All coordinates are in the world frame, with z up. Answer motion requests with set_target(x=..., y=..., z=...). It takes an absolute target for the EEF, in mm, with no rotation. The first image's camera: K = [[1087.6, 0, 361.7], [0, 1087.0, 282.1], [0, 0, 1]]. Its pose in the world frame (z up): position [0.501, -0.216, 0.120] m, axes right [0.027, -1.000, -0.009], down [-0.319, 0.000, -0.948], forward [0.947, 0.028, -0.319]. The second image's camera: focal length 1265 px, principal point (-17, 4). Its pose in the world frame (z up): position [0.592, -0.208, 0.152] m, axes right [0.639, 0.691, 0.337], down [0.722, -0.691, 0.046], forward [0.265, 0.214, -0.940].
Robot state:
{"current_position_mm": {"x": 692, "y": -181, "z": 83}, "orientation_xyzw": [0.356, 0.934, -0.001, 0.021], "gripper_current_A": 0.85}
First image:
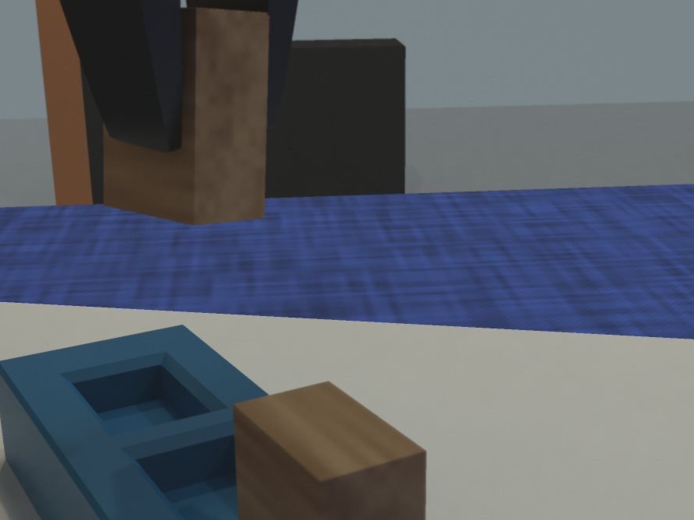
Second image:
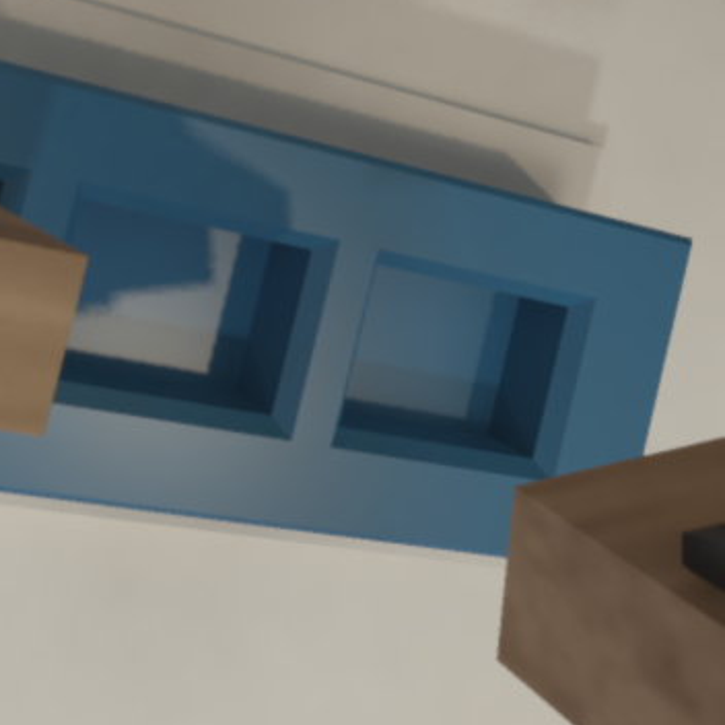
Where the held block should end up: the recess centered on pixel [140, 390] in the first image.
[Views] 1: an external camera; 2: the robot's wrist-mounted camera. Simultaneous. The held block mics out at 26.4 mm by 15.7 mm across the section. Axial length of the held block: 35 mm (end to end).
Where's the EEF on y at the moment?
-181 mm
